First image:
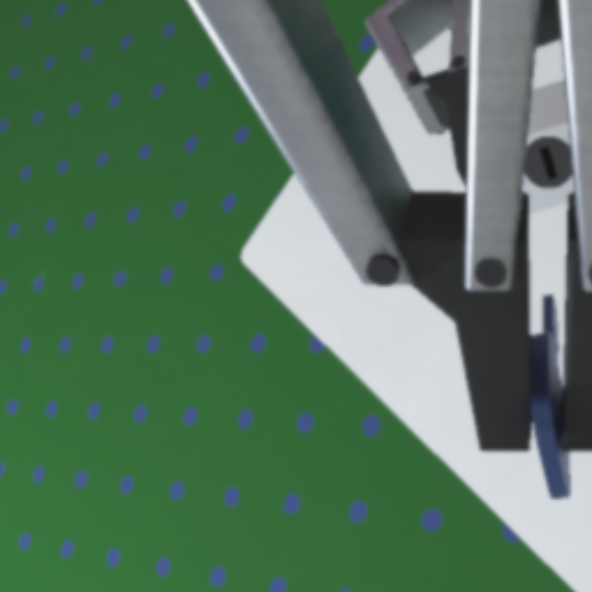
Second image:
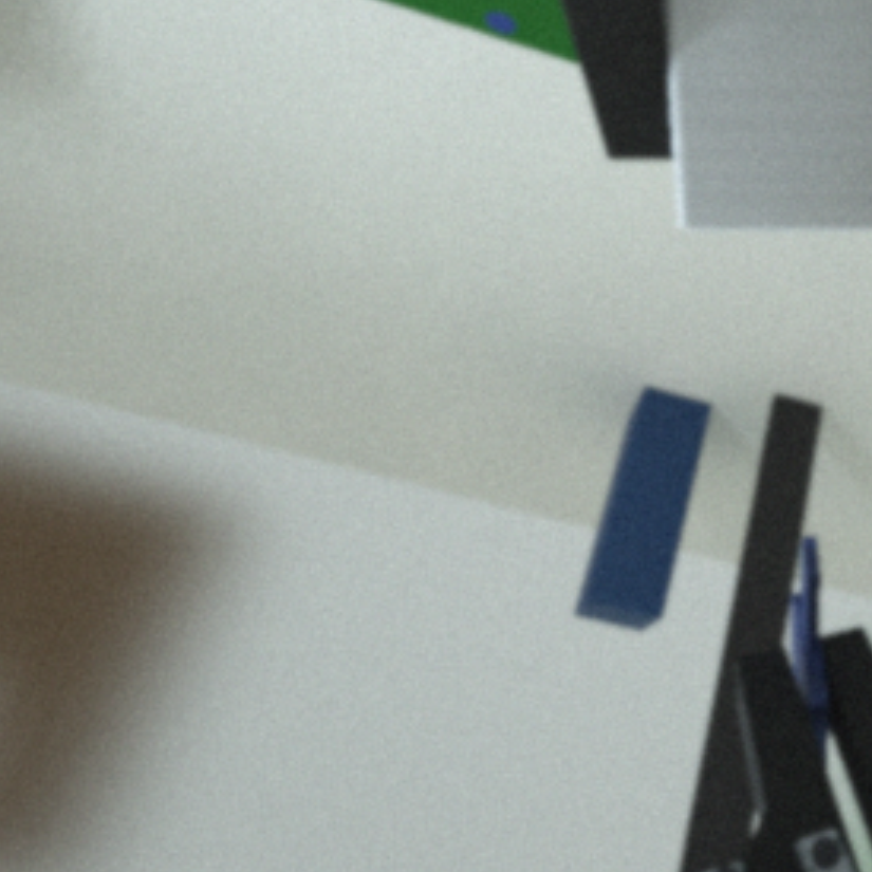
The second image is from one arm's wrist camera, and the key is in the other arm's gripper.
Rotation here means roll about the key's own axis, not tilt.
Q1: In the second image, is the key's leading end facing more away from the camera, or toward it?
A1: toward

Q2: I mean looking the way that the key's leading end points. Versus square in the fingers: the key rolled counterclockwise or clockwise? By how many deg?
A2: counterclockwise, 10°

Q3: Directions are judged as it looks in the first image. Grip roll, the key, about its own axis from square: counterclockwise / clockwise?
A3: counterclockwise
